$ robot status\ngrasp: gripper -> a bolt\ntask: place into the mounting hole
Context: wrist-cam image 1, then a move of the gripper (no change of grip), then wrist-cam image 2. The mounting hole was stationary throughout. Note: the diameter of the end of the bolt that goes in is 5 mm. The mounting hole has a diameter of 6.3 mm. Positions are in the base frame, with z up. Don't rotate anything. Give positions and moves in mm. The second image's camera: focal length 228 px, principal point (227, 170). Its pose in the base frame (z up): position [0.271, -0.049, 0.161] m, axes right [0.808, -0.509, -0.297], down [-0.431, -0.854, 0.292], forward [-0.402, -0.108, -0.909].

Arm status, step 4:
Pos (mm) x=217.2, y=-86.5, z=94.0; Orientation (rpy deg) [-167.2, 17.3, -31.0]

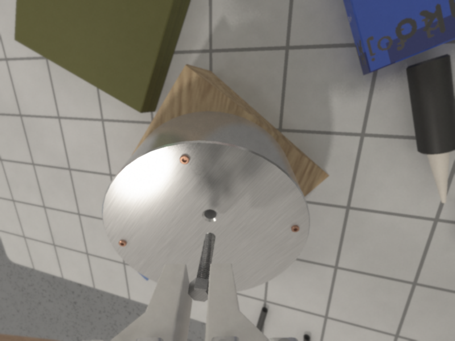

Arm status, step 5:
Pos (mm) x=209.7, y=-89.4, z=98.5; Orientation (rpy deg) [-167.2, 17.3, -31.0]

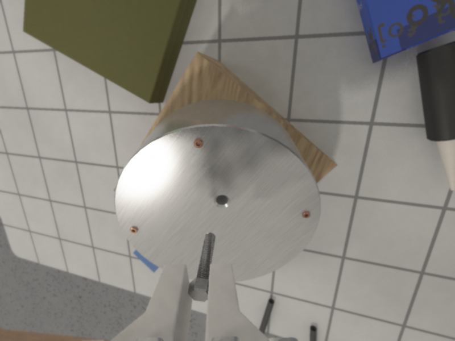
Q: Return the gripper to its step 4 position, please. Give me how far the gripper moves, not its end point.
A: x=7.5, y=2.9, z=-4.5

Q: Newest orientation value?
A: [-167.2, 17.3, -31.0]

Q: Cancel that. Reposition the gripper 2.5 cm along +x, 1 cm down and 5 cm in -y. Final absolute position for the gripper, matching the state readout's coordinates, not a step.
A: x=234.7, y=-139.4, z=88.5
